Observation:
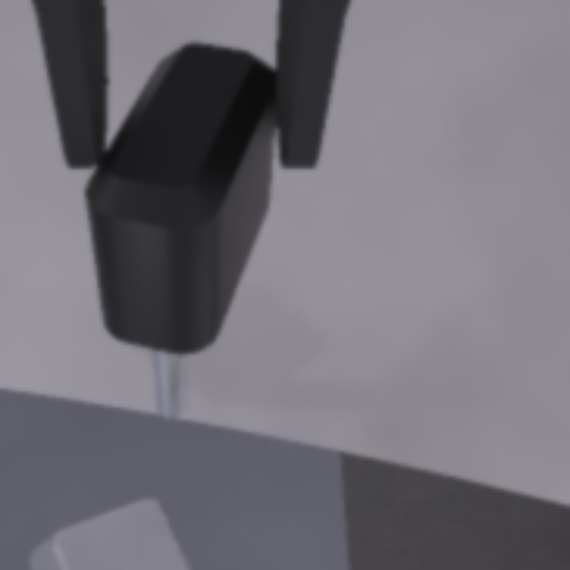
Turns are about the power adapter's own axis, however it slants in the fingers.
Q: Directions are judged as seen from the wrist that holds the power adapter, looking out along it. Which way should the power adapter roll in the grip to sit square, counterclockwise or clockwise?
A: counterclockwise
